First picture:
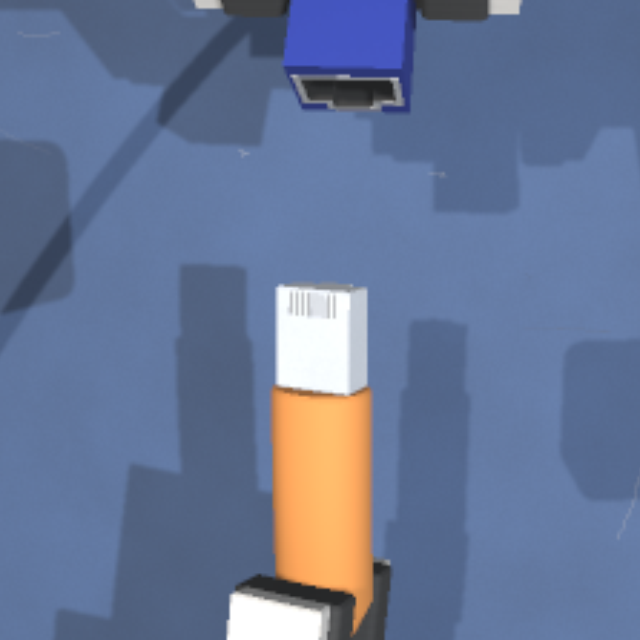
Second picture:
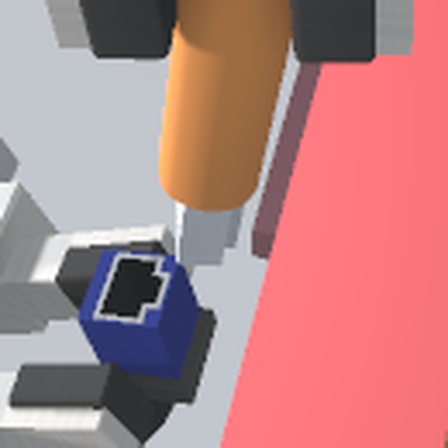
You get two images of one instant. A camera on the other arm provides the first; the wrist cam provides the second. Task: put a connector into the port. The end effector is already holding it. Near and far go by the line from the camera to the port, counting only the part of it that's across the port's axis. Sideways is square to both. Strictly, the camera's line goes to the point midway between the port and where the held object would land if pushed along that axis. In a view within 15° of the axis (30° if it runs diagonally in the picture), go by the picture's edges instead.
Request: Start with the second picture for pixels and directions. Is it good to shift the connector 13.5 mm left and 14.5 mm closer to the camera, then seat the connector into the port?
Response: Not yet. That move goes the wrong way. Swing the connector's rear end 15 degrees left and 10 degrees farther from the camera, pivoting on its leading end. Roll it 16 degrees clockwise, as seen from its rear end. Shift the connector 13.5 mm left and 14.5 mm farther from the camera. Then slide it straight in.
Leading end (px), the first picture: (322, 286)
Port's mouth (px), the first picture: (349, 90)
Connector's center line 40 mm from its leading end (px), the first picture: (323, 542)
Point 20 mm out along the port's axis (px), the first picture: (336, 236)
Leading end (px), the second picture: (198, 233)
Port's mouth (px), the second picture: (128, 287)
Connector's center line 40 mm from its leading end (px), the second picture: (230, 44)
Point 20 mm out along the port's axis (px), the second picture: (96, 212)
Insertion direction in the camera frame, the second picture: [0.08, 0.70, 0.71]
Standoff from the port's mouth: 22.9 mm
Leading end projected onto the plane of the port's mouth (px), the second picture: (228, 320)
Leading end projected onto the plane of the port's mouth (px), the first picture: (334, 140)

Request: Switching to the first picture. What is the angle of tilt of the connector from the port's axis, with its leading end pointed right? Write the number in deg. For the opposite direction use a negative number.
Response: -3
